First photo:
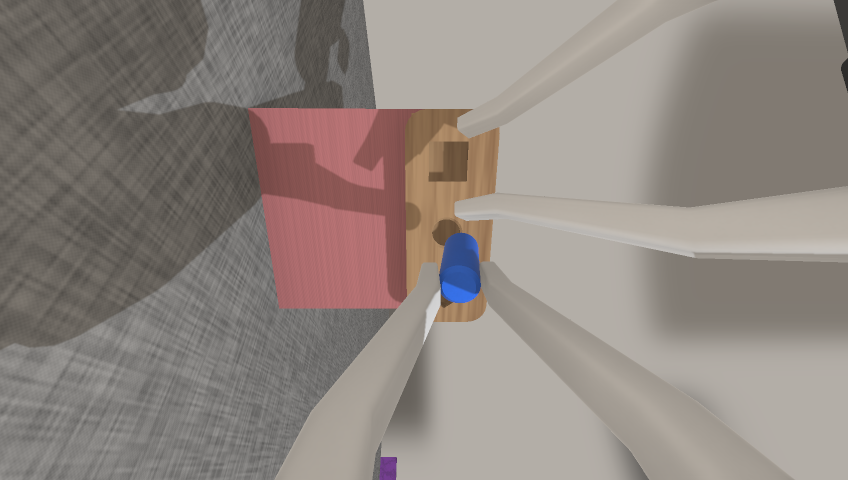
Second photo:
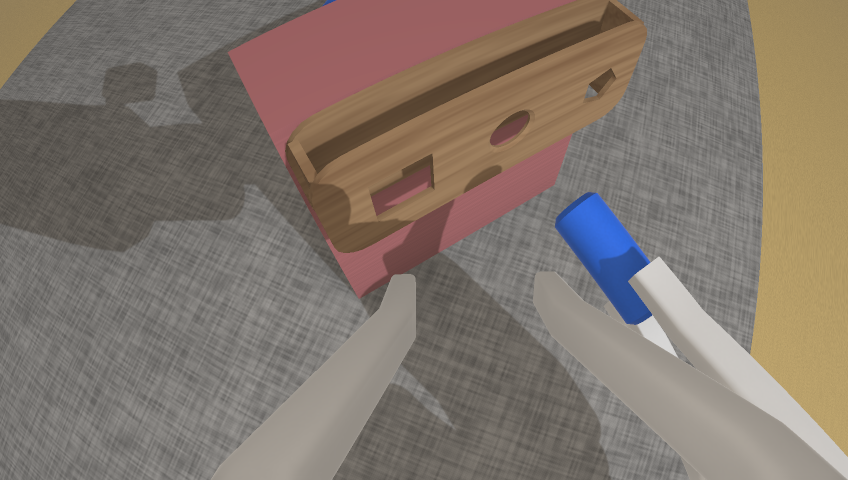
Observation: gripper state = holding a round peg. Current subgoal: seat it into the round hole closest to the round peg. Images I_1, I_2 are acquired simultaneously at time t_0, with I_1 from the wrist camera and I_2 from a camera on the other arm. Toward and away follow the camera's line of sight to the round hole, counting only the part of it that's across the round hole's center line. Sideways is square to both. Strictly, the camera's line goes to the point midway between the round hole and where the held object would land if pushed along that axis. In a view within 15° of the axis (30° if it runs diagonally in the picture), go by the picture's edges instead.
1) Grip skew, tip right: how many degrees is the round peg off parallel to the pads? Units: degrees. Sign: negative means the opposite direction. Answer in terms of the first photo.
+8.4
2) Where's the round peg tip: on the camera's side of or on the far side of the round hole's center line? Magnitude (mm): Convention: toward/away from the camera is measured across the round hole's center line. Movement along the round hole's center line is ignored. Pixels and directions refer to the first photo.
2 mm to the camera's side
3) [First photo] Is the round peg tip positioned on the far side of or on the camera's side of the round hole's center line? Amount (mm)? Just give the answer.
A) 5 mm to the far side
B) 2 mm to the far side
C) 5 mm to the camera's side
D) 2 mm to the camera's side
D
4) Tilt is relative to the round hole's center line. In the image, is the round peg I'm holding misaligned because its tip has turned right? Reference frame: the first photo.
Yes
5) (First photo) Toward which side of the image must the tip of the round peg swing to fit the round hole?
Left
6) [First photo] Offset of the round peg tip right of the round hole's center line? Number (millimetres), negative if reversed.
+5
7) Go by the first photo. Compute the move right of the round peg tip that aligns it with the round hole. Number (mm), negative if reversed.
-5
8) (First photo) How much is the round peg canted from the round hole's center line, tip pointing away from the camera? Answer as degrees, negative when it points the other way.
-0.5
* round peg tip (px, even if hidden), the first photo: (461, 247)
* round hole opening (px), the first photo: (446, 233)
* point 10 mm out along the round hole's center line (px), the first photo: (447, 238)
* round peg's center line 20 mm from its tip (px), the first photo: (460, 265)
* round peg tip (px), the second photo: (572, 205)
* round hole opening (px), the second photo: (512, 131)
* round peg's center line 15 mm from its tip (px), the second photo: (604, 247)
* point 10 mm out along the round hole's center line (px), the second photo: (531, 152)
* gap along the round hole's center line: 33 mm
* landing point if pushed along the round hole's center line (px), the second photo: (505, 127)
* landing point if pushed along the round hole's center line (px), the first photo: (454, 227)
